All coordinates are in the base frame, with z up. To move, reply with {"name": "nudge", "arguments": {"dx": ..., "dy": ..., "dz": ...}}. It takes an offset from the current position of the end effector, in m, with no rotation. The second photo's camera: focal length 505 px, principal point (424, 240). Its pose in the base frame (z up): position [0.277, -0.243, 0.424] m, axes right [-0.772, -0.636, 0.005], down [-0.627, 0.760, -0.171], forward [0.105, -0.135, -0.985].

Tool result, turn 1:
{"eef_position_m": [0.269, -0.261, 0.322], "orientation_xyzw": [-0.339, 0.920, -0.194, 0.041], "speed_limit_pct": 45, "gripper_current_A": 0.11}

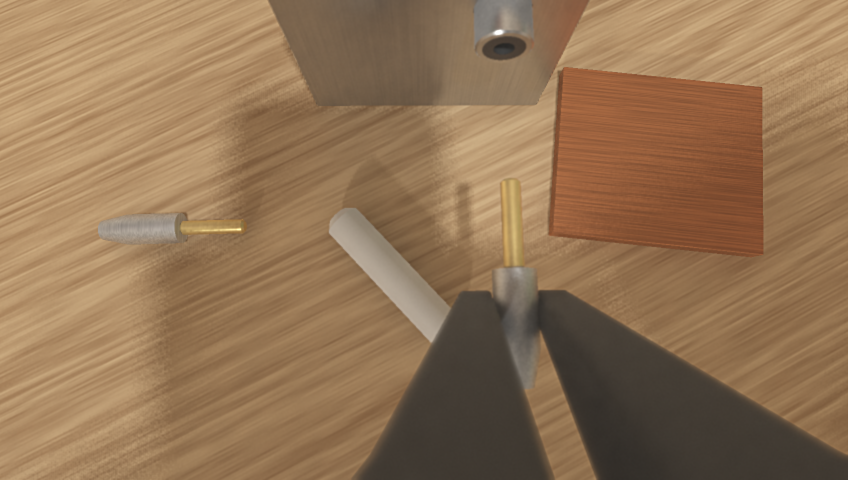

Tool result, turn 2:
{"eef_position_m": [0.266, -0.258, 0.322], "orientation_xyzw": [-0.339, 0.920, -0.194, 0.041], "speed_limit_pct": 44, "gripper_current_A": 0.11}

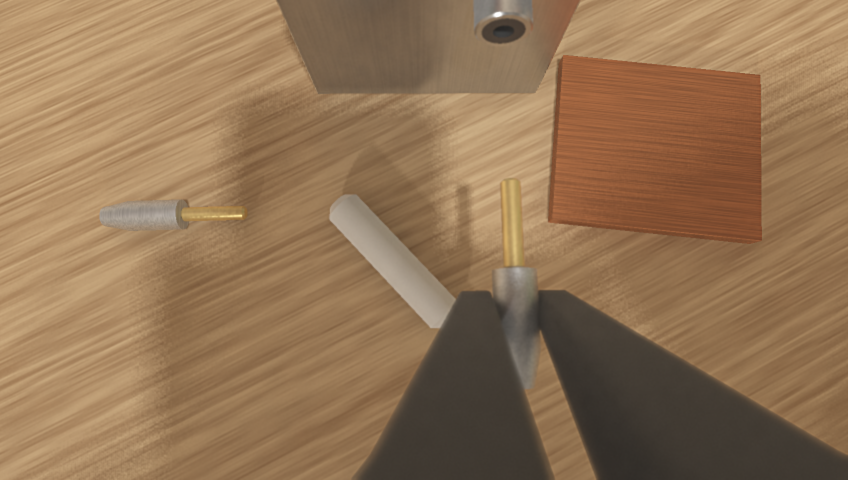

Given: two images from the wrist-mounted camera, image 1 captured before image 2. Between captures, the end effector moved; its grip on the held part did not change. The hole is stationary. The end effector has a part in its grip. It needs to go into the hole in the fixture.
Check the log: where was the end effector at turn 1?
[0.269, -0.261, 0.322]

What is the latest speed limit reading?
44%
